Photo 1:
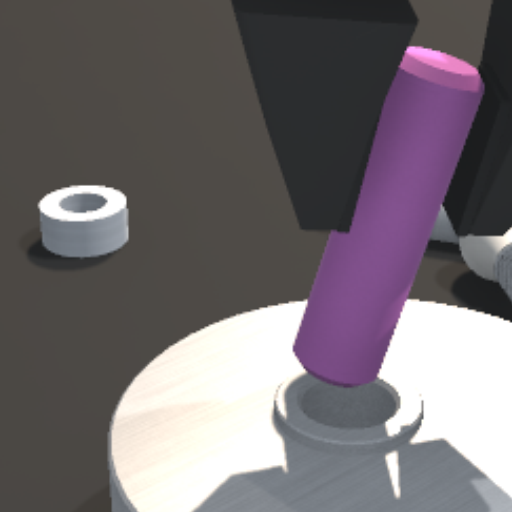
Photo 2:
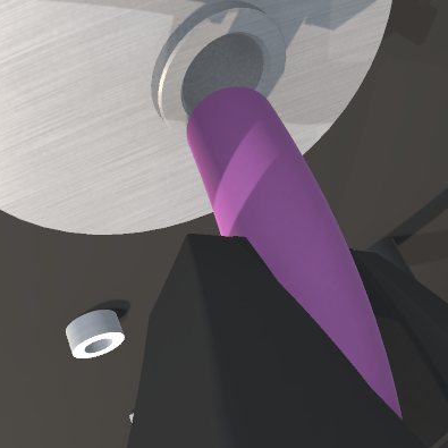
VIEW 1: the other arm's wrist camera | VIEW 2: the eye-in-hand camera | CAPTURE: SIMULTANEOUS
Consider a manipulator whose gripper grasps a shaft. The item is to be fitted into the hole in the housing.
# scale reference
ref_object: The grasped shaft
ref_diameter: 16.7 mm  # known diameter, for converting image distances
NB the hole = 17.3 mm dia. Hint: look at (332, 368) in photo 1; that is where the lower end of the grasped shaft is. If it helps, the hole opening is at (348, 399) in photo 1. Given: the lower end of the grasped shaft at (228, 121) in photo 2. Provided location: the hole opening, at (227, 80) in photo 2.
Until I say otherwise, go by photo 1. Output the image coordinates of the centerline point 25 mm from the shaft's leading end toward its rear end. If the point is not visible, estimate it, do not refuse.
(374, 249)

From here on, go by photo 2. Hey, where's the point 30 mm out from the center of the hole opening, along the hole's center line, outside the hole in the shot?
(338, 222)

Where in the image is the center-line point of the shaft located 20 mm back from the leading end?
(268, 206)

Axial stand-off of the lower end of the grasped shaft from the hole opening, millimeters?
2.9 mm

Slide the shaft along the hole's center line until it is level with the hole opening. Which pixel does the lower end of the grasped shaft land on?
(219, 111)

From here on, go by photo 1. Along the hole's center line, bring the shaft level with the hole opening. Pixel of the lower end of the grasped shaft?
(332, 381)

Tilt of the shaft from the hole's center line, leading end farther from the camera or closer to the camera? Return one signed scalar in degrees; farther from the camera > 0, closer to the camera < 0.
-4

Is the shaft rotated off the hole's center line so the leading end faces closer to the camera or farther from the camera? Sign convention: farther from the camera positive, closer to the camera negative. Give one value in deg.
-4

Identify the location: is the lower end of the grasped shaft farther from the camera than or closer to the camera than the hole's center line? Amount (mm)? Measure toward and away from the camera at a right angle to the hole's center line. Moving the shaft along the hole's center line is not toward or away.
5.8 mm farther

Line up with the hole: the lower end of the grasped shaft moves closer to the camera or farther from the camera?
closer

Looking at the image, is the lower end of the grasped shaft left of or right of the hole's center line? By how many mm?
3.1 mm left

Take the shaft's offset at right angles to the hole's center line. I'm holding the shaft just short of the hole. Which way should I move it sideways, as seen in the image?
Right.

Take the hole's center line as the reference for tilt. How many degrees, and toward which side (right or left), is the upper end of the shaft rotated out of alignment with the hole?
16° to the right

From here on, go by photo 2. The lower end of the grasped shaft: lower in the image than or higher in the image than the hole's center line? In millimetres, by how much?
4.9 mm lower

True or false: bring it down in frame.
False
